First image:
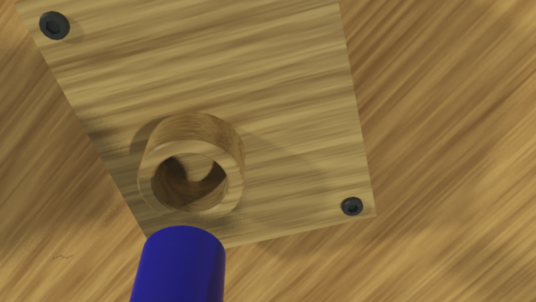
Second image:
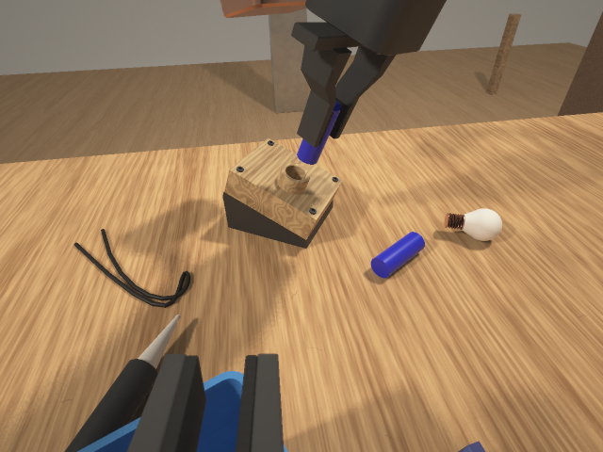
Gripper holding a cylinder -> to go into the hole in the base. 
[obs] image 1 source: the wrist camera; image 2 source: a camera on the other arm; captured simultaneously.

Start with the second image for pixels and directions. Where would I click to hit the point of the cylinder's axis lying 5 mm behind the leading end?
(309, 151)
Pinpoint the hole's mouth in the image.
(296, 172)
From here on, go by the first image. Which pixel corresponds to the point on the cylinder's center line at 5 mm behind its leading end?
(181, 277)
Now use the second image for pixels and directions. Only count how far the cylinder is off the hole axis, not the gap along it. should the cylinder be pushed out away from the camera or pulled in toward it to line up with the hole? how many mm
pushed out away from the camera, 1.5 mm
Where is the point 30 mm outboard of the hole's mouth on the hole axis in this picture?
(309, 137)
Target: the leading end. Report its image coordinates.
(307, 157)
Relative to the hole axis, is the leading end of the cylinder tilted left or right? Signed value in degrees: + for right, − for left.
0
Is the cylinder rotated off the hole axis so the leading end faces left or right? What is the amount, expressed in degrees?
0 deg
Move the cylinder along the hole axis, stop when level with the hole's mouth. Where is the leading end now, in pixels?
(300, 175)
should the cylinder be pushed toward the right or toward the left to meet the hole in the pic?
toward the left
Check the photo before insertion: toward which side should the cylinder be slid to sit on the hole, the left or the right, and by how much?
The left, 3.4 mm
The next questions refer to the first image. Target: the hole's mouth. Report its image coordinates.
(190, 185)
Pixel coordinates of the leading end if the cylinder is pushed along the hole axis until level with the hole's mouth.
(193, 199)
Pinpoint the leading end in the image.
(184, 256)
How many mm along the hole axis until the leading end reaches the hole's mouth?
16.2 mm
